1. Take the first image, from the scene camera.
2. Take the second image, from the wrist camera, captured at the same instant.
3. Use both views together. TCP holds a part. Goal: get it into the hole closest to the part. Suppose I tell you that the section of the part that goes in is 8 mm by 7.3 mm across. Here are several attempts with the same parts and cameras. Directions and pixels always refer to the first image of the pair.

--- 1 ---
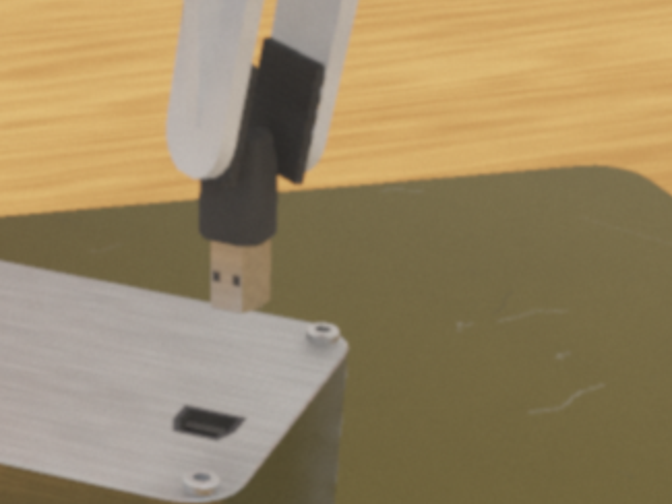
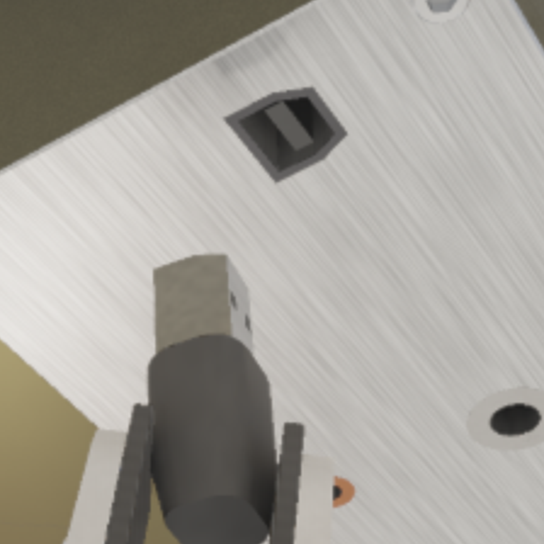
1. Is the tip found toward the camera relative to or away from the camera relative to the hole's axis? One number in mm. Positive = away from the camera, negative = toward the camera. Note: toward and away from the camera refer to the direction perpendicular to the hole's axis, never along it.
10

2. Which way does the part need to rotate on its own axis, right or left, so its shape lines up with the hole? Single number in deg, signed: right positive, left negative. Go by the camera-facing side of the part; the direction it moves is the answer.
9

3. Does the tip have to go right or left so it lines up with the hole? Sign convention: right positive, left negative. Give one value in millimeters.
-4

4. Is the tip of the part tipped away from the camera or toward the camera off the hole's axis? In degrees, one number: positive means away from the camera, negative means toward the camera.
-1

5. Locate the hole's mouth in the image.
[205, 423]

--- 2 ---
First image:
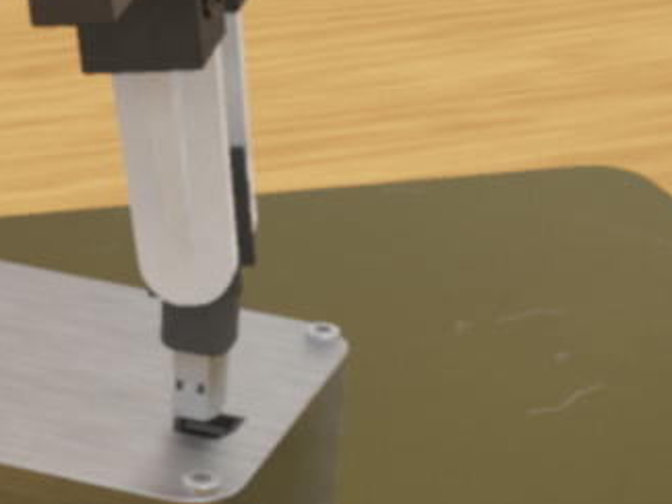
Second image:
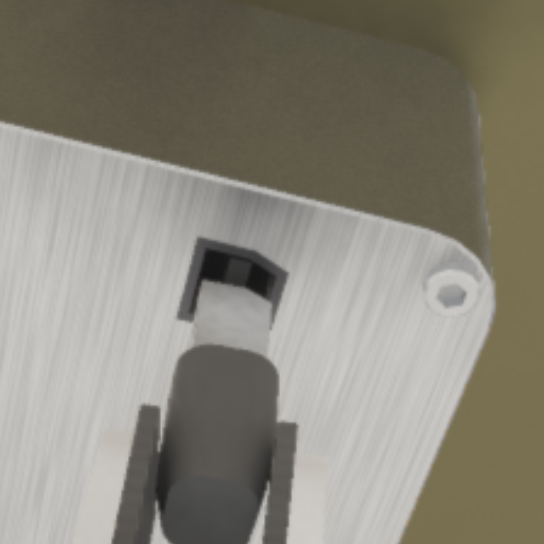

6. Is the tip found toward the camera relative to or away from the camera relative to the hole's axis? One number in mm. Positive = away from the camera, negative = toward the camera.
0

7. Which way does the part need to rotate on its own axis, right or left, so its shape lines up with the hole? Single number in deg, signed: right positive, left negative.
-2

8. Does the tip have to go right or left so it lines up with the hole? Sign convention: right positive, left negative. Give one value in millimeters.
2

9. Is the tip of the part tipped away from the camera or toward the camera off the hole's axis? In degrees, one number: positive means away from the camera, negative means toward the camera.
2

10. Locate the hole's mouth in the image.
[205, 423]

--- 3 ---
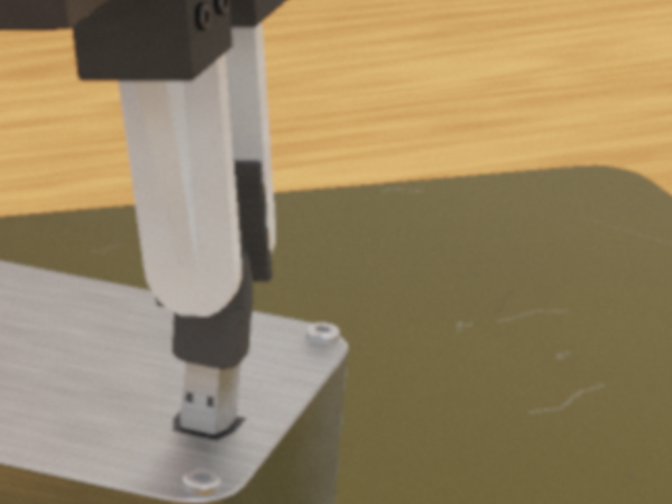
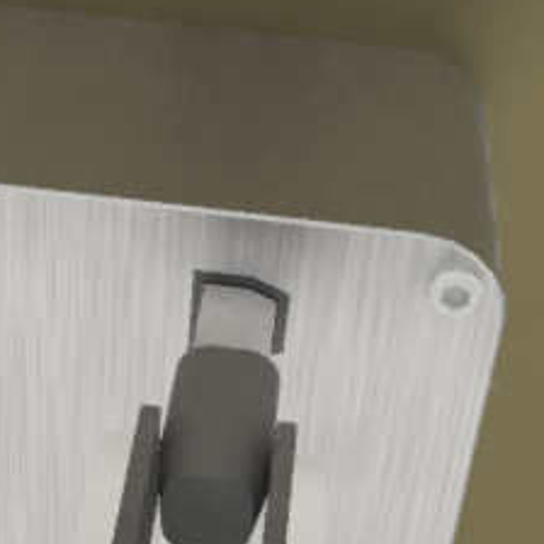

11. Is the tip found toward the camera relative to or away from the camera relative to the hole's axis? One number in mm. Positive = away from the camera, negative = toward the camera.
0

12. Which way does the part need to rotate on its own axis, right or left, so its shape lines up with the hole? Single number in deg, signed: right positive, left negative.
0

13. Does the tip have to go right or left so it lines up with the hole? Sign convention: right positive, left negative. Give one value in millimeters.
0

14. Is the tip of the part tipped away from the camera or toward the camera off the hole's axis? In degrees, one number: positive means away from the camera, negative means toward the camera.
0

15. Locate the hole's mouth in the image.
[205, 423]
